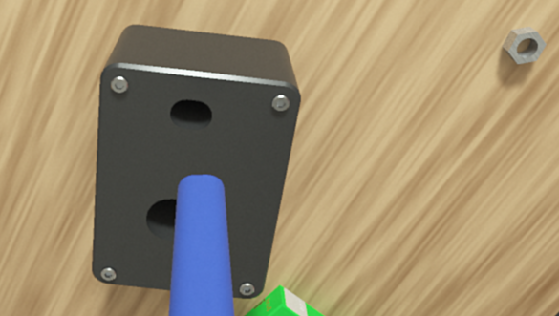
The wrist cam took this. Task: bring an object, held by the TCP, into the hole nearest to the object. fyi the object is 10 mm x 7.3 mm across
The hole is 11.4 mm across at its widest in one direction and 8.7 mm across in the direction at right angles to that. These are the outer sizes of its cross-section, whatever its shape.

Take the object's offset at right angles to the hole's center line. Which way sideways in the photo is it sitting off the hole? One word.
right
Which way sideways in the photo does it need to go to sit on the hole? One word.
left
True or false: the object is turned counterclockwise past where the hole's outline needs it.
True
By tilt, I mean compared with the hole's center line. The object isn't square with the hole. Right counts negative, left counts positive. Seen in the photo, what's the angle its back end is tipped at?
-1.7°
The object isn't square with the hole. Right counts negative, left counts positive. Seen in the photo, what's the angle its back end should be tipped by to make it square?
1.7°
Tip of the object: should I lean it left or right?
Right.
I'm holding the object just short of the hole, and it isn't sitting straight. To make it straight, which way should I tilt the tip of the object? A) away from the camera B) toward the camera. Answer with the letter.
B
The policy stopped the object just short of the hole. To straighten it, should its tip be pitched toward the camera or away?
Its tip should be pitched toward the camera.
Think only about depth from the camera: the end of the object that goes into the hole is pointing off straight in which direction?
Away from the camera
